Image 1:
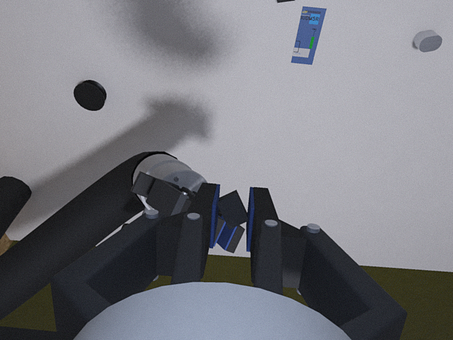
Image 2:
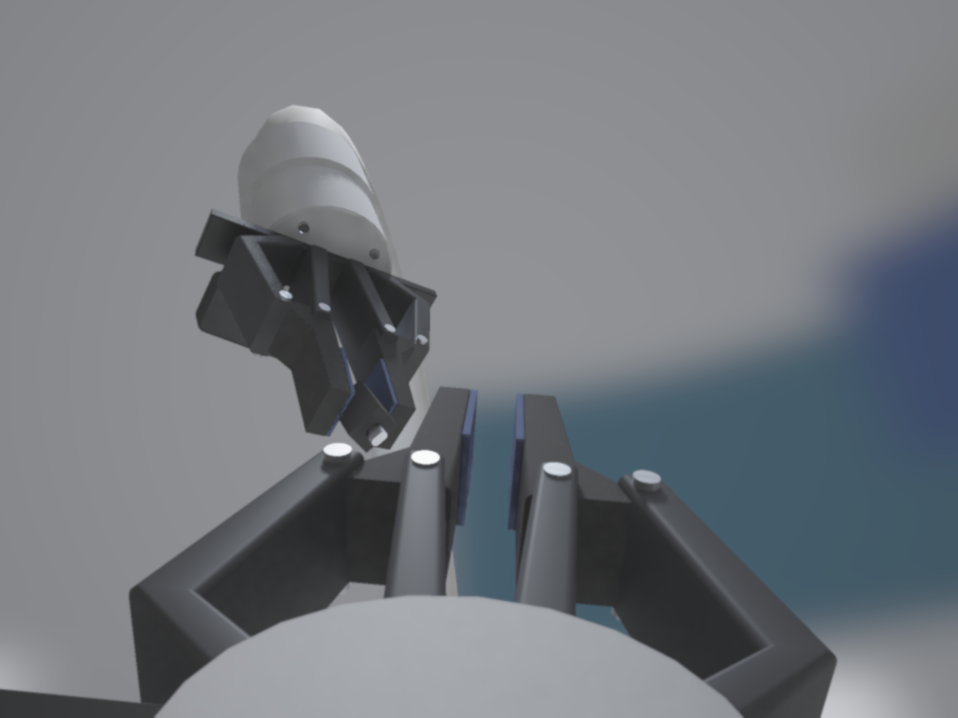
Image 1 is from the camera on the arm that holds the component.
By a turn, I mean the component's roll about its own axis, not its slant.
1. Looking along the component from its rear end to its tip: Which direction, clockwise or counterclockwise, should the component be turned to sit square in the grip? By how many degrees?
clockwise, 30°

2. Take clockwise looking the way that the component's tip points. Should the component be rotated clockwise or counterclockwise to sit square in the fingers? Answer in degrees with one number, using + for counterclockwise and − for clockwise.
-30

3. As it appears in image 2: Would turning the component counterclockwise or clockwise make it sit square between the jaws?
counterclockwise
